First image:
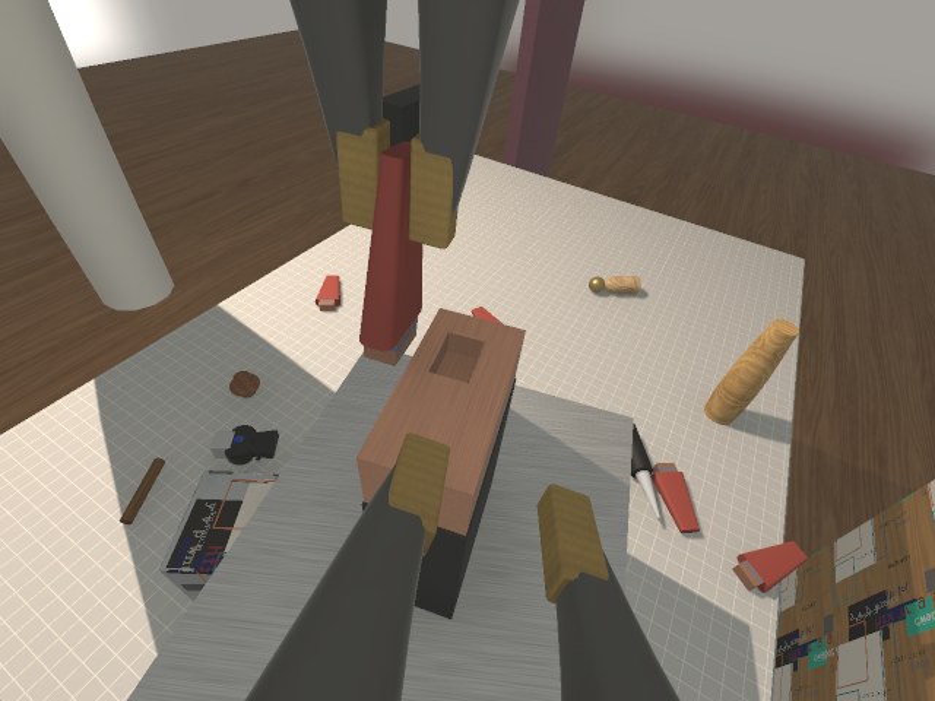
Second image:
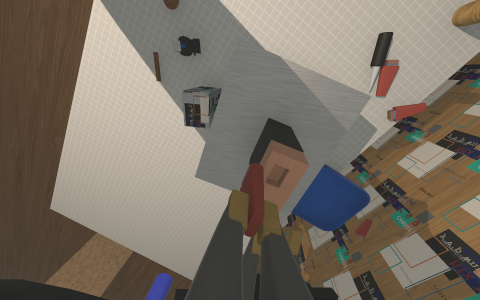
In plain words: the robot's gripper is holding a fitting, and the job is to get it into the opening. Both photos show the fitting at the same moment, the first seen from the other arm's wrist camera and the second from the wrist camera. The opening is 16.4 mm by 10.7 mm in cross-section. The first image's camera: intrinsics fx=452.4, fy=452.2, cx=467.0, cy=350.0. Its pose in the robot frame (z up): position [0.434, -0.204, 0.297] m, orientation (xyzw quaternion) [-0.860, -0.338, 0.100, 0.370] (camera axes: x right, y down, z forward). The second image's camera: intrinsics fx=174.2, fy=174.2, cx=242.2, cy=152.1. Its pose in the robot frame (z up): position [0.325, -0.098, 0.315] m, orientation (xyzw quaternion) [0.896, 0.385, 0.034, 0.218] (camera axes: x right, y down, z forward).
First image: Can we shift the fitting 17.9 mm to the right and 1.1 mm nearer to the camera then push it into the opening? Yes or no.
No. Tilt the fitting's rear end 5° to the left and 7° nearer to the camera, pivoting on its tip. Then make that move, and slide it straight in.
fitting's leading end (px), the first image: [390, 347]
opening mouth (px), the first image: [457, 354]
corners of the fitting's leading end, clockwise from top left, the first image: [387, 329], [414, 338], [395, 366], [365, 357]
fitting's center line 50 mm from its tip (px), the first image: [403, 150]
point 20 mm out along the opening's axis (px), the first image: [462, 296]
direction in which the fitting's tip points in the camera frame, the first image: [-0.15, 0.78, 0.60]
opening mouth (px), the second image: [276, 176]
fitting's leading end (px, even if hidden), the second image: [251, 174]
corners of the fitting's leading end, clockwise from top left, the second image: [249, 164], [260, 168], [252, 184], [242, 180]
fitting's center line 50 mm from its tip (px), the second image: [254, 224]
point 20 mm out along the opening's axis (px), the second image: [279, 195]
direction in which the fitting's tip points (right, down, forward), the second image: [0.02, -0.30, 0.95]
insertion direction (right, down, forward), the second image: [0.11, -0.42, 0.90]
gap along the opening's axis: 1.5 mm
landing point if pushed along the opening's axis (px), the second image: [251, 173]
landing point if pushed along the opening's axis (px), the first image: [391, 351]
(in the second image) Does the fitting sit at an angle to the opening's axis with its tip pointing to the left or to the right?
left
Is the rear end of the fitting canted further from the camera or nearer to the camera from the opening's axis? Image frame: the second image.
nearer
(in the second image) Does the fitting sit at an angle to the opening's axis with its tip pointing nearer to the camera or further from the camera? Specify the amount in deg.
further, 7°
